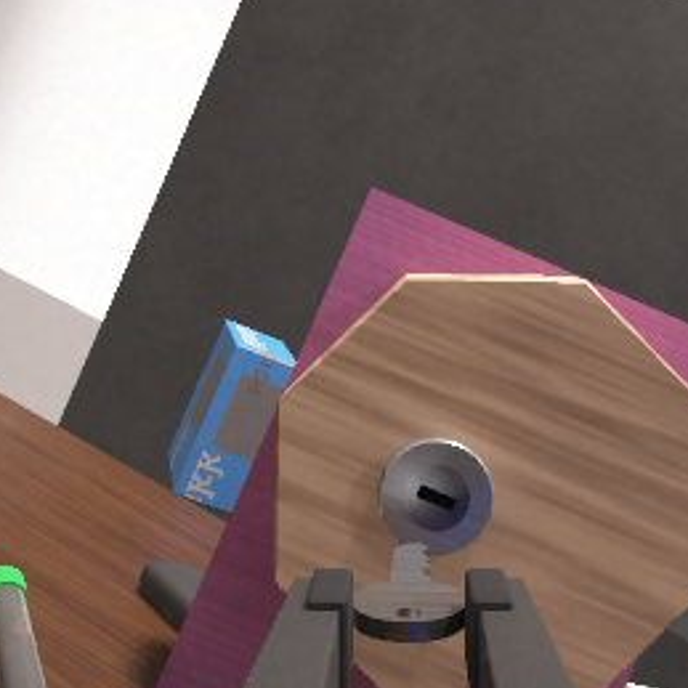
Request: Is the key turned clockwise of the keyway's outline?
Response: No.

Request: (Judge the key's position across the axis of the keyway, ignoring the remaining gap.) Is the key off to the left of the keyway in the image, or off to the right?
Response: It's off to the left.

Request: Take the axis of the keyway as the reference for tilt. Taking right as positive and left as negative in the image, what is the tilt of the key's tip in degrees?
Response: 2°

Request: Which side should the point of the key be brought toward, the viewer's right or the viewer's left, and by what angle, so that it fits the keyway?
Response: The viewer's left, 2°

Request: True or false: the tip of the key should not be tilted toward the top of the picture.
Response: True

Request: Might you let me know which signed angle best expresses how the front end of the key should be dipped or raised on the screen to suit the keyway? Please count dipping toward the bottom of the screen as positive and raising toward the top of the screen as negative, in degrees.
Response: +3°

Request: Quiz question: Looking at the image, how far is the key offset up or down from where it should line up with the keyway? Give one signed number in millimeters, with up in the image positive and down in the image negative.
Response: -5.5 mm
